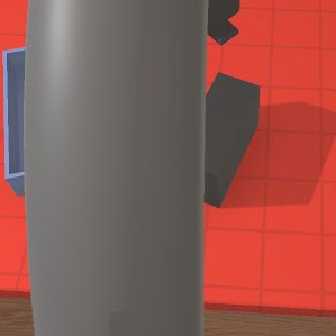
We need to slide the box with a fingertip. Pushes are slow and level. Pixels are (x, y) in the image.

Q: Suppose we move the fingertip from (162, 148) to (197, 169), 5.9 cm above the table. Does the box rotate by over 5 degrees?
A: Yes.
